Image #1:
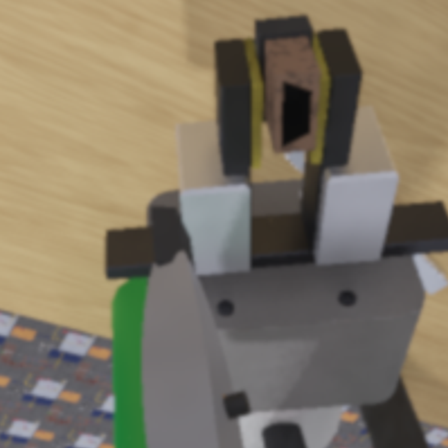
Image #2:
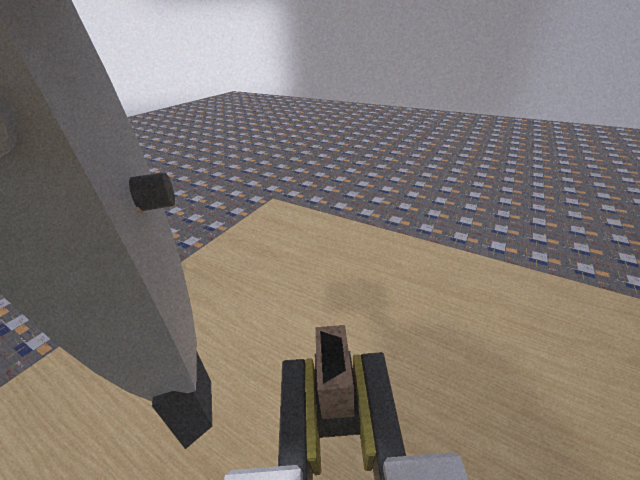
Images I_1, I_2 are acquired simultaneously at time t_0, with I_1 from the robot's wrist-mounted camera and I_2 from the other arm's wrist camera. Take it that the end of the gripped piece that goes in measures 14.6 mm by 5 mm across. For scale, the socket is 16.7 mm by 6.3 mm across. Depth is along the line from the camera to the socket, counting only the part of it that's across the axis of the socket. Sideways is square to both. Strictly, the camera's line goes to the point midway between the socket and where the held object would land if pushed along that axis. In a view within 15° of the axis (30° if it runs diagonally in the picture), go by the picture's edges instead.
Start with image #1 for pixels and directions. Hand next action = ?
Tilt the gripped piece's rear end 2 degrees to the left, pivoting on its tip. Roll it 15 degrees clockwise, as seen from its rear end. Shift the gripped piece 30.3 mm to the right and 14.6 mm nearer to the camera. Then push it straight in.
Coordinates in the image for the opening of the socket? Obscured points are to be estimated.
(296, 114)
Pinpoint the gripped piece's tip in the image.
(172, 224)
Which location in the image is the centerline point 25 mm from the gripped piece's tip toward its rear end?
(182, 310)
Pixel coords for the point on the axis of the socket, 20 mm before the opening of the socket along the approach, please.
(314, 168)
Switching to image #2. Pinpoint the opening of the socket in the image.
(332, 354)
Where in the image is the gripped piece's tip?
(200, 407)
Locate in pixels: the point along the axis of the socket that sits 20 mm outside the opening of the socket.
(328, 305)
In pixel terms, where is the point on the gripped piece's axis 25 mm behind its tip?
(157, 333)
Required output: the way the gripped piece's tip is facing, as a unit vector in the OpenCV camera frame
[0.03, 0.80, 0.60]
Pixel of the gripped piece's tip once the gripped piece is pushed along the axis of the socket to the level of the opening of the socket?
(216, 433)
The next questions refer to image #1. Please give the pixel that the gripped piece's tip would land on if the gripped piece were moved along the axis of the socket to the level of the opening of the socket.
(171, 191)
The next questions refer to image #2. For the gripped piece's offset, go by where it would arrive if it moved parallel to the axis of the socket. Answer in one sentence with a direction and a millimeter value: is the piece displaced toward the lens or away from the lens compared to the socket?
It is displaced 7.4 mm toward the lens.
